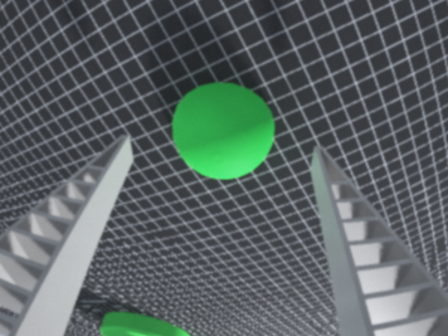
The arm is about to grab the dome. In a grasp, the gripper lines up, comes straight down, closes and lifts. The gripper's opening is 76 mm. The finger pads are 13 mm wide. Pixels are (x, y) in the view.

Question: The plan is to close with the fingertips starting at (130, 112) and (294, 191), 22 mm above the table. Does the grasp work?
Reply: No.
